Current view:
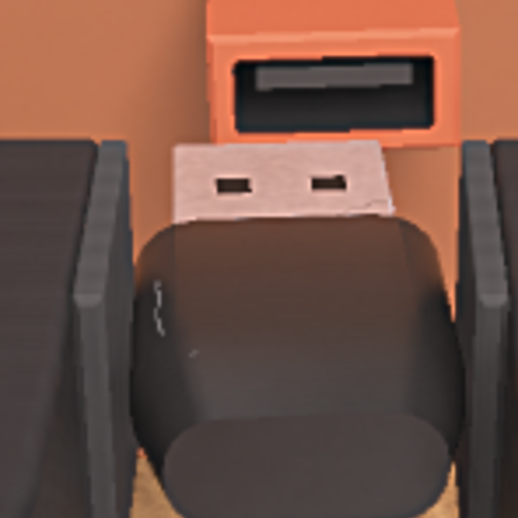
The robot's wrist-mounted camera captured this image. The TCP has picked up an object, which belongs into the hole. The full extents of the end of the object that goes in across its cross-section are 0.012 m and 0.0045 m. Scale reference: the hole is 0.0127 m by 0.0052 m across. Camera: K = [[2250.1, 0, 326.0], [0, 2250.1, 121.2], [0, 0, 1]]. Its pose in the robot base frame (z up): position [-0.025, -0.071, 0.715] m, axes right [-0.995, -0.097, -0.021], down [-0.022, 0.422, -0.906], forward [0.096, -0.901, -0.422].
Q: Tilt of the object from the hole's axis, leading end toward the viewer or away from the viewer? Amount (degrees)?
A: 0°
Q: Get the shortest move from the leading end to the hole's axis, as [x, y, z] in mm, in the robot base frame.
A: [-3.7, -0.5, 0.2]
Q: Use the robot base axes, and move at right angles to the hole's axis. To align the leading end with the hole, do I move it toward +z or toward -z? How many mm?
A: +z, 0.2 mm
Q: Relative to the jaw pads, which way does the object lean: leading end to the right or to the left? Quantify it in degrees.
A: Left, 4°
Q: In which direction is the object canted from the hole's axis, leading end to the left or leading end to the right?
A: Left
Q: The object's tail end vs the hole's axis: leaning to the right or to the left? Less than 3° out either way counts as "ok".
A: ok
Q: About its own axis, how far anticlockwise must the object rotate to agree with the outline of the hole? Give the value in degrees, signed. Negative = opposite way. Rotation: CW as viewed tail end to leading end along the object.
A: 1
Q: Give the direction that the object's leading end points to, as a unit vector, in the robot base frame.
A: [0.16, -0.99, 0.00]
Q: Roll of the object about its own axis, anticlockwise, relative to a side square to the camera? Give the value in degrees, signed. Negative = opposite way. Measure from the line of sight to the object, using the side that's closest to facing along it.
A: -5
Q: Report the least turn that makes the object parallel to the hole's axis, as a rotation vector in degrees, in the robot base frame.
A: [0, 0, -2]
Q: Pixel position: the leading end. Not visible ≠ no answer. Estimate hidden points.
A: [276, 176]
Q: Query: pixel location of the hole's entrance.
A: [334, 94]
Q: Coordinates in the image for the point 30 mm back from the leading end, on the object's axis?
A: [306, 463]
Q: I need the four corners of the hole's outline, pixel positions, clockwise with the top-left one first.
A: [231, 59], [436, 53], [436, 129], [234, 135]
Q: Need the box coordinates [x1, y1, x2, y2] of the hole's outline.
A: [231, 53, 436, 135]
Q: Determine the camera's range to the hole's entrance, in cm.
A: 14.1 cm
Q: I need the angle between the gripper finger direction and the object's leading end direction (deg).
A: 6°
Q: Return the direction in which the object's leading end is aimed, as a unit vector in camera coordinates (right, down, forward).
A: [-0.06, -0.42, 0.91]
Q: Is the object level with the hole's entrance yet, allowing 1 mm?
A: No
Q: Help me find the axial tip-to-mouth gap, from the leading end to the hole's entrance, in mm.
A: 10.8 mm
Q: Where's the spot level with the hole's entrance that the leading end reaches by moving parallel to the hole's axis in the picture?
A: [274, 99]
